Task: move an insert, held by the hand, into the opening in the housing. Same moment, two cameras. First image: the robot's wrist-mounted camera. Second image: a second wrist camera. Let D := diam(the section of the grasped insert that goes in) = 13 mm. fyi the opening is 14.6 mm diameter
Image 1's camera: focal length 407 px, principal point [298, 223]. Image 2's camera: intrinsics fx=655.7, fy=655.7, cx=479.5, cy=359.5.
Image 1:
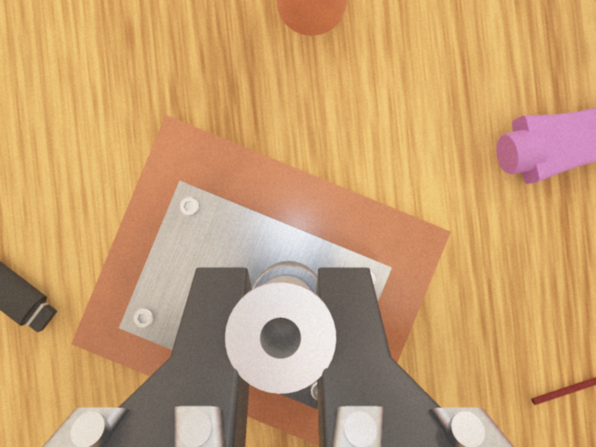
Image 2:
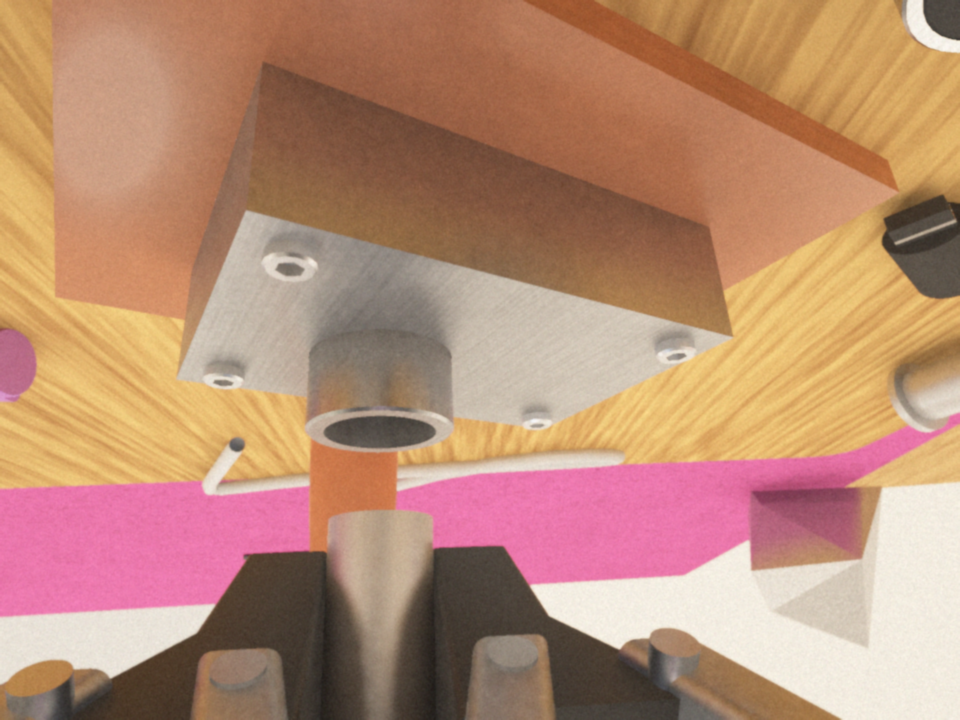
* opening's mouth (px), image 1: [287, 302]
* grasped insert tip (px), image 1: [285, 304]
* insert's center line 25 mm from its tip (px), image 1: [281, 334]
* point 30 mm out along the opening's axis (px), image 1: [283, 335]
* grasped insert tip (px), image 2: [381, 519]
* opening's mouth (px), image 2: [380, 433]
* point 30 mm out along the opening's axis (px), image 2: [377, 689]
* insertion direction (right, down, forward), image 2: [-0.05, -0.92, 0.39]
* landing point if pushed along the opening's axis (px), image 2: [382, 436]
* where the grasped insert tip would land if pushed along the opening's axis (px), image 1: [286, 296]
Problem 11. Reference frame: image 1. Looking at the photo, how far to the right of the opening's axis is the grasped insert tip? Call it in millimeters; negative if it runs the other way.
0
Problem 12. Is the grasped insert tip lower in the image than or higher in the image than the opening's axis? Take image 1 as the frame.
higher
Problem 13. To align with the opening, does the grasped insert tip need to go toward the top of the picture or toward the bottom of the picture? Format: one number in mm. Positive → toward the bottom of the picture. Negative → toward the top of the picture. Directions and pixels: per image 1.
2
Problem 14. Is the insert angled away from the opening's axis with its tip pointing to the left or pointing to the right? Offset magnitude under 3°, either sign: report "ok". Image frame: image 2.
ok
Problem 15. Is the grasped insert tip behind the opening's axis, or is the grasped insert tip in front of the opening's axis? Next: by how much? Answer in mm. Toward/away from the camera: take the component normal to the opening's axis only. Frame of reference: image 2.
behind, 2 mm
